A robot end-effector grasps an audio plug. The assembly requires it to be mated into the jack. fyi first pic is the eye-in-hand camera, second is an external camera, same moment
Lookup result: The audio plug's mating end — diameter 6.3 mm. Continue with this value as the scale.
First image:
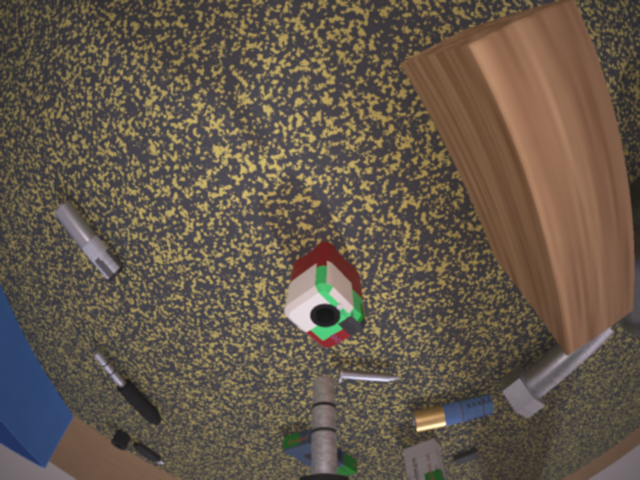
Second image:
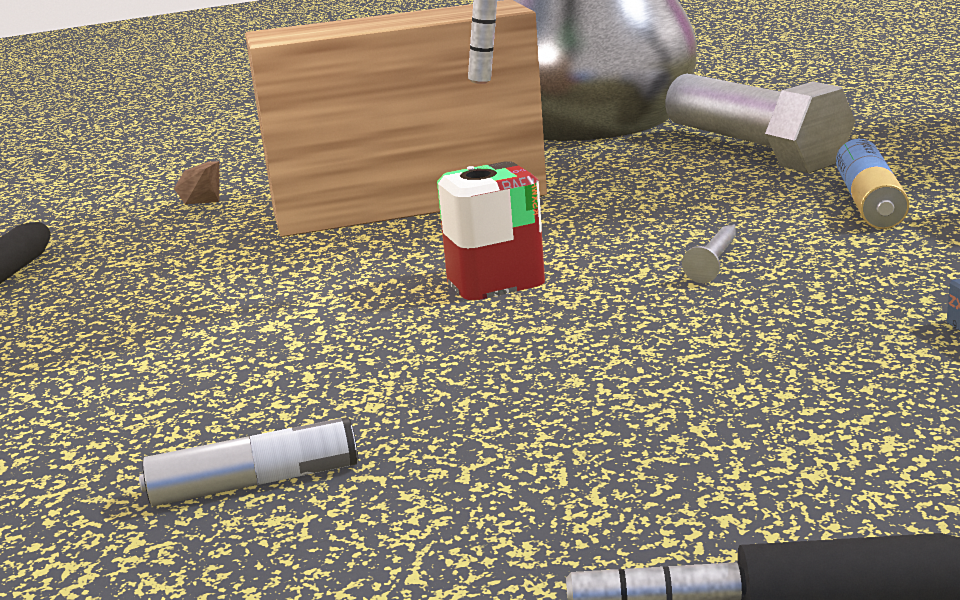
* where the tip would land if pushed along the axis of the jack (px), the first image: (325, 321)
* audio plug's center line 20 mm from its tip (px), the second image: (484, 8)
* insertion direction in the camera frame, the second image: [0.08, 0.91, 0.40]

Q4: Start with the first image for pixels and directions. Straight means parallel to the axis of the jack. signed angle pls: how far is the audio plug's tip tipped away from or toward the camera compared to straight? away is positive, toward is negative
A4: -9°

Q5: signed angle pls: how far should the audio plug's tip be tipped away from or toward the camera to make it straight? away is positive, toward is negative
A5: +9°
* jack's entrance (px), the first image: (325, 315)
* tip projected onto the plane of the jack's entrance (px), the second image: (486, 174)
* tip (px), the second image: (479, 81)

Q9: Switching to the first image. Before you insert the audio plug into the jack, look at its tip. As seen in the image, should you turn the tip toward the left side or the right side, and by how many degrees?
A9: The right side, 2 degrees

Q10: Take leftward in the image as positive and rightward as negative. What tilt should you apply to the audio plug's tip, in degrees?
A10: -2°
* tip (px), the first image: (323, 379)
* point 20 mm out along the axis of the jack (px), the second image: (472, 105)
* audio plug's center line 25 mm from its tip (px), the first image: (324, 461)

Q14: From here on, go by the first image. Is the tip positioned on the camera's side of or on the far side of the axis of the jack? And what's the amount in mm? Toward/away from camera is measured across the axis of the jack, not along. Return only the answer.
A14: far side, 2.5 mm

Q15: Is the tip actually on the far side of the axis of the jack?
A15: yes
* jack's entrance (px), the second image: (478, 174)
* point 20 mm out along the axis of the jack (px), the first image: (324, 357)
